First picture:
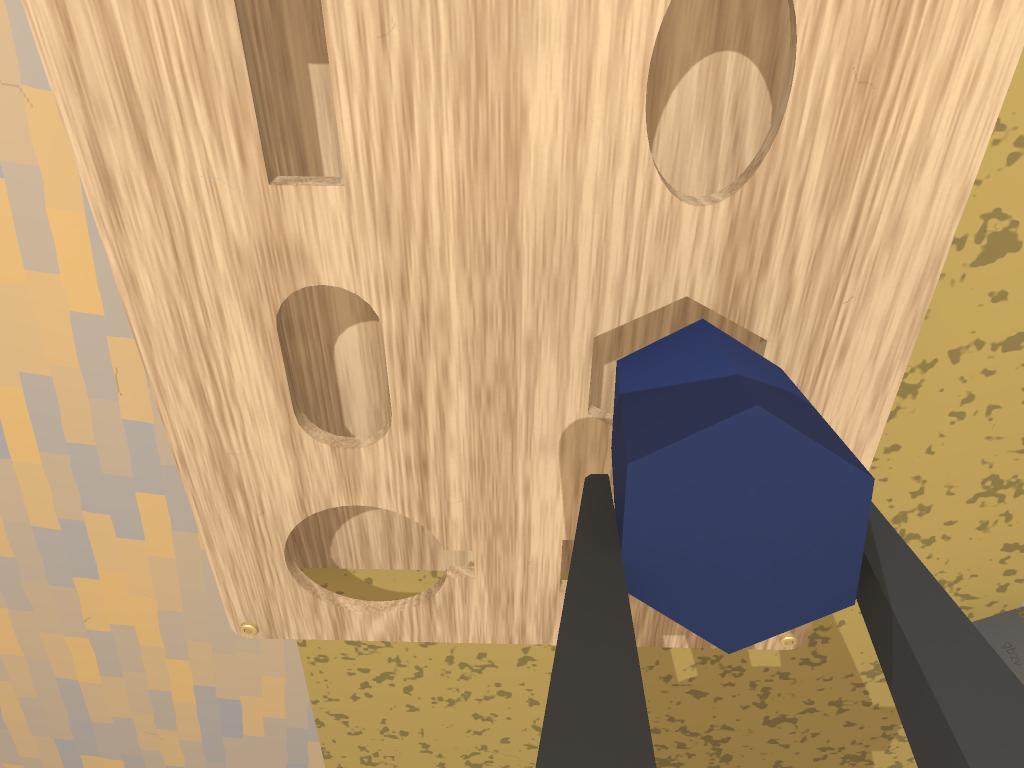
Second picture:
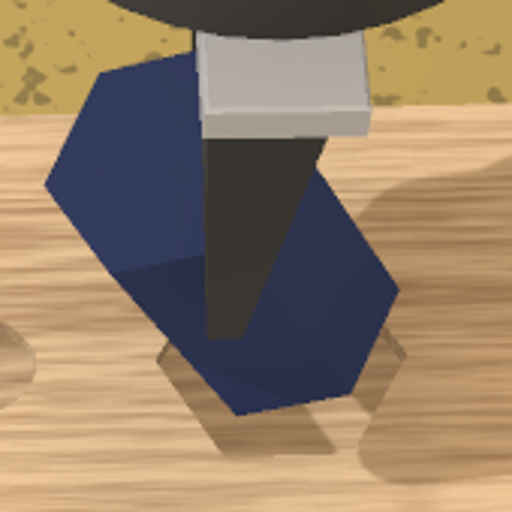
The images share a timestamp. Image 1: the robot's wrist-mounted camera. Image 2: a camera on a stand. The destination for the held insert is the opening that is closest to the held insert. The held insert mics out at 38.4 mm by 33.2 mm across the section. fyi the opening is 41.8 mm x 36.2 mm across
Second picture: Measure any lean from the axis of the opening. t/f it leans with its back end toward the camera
true

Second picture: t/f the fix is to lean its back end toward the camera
false

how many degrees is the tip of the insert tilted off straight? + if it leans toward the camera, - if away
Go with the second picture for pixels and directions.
-9°

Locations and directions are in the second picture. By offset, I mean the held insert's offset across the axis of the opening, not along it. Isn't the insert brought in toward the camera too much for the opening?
No

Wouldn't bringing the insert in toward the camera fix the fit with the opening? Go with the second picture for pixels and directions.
Yes

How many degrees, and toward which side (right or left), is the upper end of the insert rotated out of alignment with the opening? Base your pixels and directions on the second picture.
20° to the left

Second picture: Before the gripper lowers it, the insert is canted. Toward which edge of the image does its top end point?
Left
